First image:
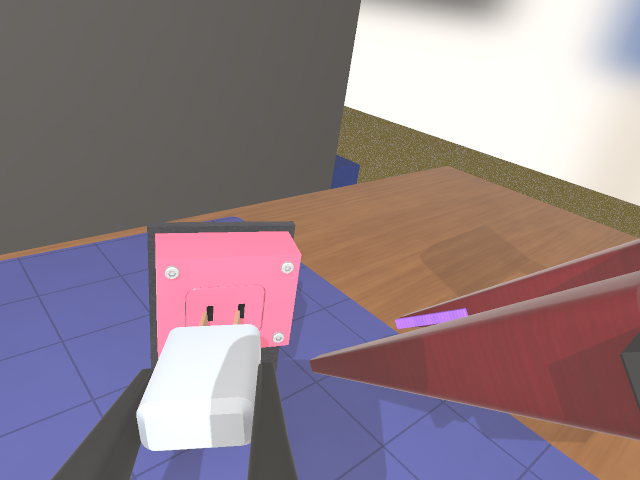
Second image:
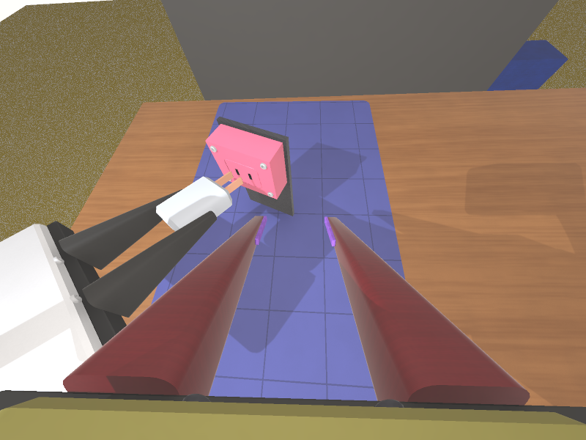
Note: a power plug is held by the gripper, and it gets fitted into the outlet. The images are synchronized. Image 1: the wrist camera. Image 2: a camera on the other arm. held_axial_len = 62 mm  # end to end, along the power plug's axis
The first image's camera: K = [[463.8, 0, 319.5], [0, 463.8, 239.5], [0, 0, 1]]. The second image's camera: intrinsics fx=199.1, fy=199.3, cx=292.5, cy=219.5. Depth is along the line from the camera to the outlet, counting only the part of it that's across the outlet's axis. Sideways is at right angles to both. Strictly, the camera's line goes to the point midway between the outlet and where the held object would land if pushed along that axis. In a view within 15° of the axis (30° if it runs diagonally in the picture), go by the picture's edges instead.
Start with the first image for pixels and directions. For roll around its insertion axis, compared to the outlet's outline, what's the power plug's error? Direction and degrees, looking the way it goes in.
Counterclockwise 6.9°
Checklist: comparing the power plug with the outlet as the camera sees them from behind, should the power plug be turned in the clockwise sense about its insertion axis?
Yes
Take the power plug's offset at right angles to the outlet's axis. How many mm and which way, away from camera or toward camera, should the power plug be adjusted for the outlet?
2.5 mm away from the camera.
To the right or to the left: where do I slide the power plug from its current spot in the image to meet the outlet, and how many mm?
To the right, 1.8 mm
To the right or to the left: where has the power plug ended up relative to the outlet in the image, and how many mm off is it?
To the left, 1.8 mm
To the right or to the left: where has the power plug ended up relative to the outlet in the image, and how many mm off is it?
To the left, 1.8 mm
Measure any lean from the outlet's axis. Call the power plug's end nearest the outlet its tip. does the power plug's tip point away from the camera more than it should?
yes
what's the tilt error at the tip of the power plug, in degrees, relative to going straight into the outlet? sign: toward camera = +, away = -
-10.6°
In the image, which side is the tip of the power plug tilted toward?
Right
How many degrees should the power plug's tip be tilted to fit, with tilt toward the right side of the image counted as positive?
-12.5°
